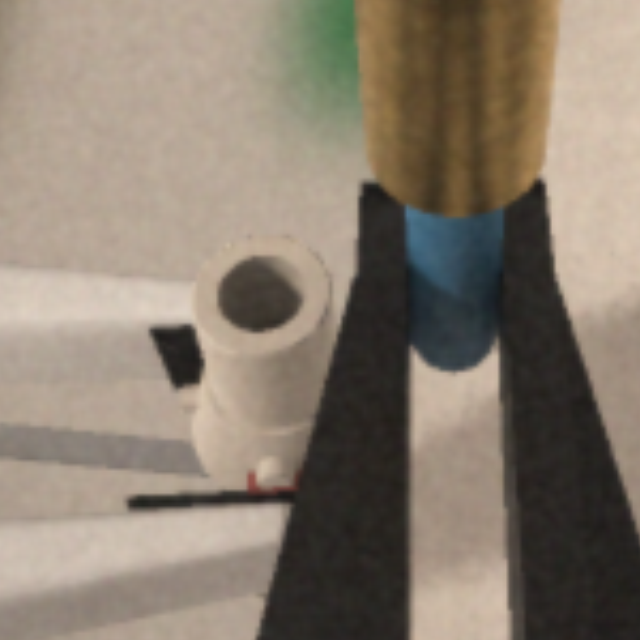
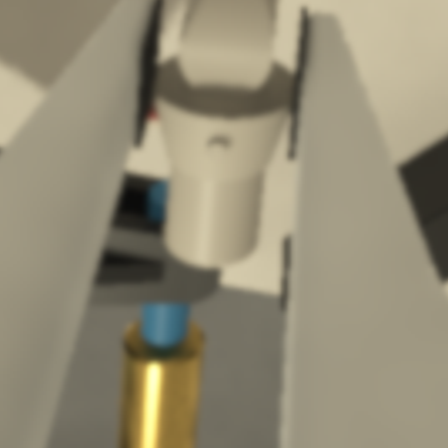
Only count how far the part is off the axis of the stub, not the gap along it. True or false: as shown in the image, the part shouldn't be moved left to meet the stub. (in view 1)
True

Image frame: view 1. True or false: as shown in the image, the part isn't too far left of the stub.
False

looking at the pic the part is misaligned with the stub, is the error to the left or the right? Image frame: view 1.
to the left

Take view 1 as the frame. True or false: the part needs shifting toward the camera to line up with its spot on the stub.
True
